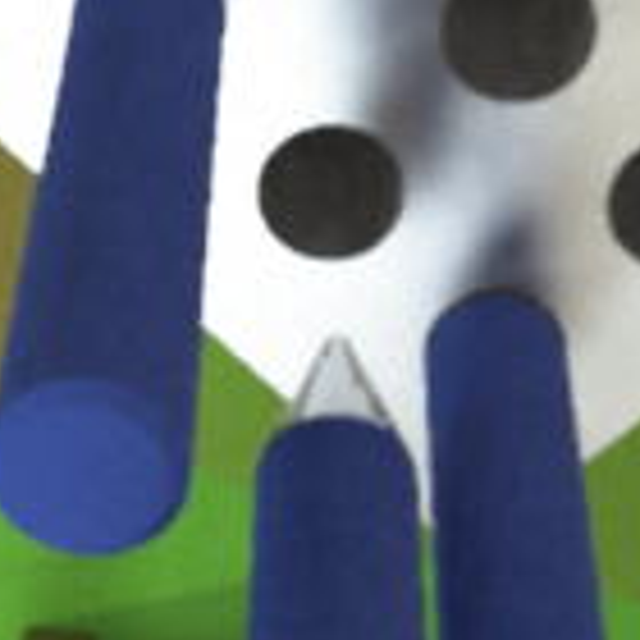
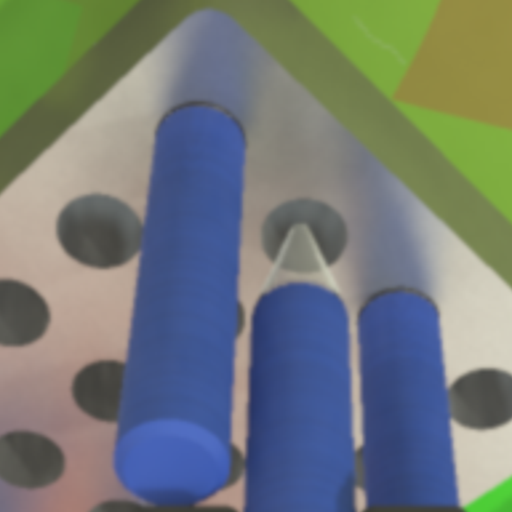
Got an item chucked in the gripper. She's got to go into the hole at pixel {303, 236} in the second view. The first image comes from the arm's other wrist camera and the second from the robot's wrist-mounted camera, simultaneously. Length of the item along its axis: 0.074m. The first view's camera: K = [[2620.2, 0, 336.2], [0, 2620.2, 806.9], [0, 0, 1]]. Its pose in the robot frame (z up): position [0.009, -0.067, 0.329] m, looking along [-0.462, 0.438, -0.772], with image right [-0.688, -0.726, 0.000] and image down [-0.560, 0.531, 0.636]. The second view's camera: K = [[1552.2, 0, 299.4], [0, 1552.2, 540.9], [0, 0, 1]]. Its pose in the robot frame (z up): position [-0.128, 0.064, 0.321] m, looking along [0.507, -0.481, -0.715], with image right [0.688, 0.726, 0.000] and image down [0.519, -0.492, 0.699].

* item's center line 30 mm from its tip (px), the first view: (336, 595)
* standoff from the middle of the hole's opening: 0.93 cm
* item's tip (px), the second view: (299, 231)
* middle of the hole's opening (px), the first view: (329, 194)
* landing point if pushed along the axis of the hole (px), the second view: (299, 187)
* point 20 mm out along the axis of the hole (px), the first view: (328, 335)
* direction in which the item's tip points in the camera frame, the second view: [0.00, -0.70, 0.72]
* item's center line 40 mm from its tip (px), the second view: (299, 461)

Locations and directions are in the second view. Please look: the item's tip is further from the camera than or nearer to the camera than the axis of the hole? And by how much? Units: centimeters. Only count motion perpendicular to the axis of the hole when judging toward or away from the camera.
nearer, 0.69 cm
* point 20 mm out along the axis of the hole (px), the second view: (304, 335)

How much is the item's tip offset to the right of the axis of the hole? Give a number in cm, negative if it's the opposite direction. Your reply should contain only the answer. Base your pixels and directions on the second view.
-0.05

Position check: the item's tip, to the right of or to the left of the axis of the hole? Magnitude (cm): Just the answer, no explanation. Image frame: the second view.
left, 0.05 cm
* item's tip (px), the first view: (336, 346)
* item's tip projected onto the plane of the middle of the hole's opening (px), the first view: (336, 281)
